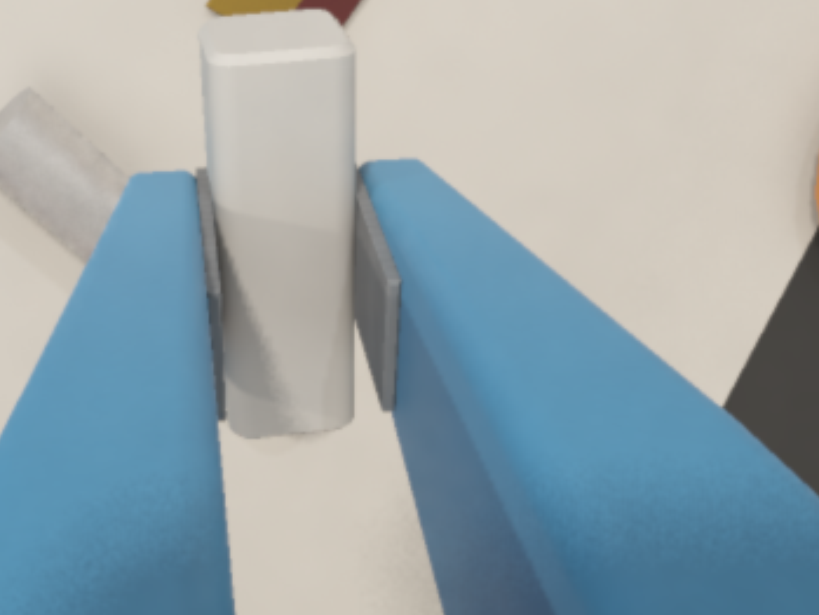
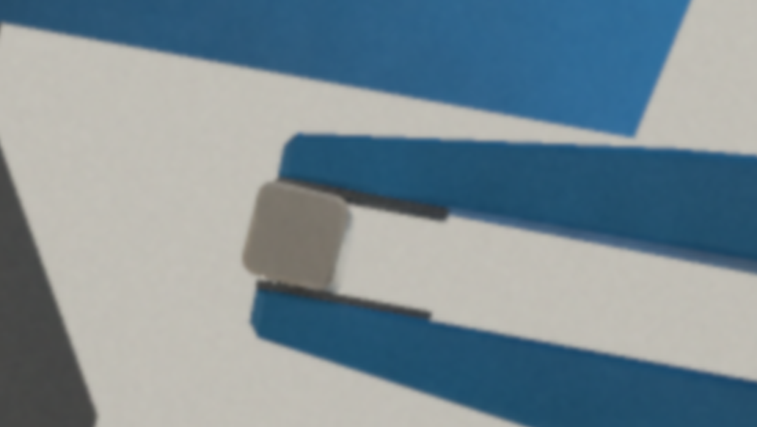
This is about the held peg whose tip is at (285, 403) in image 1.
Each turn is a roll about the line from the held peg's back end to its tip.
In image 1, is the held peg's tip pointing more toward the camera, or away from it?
away

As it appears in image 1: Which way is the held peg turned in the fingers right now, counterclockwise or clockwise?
counterclockwise

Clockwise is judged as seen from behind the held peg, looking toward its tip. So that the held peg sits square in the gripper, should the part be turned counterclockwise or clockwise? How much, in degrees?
3.0° clockwise
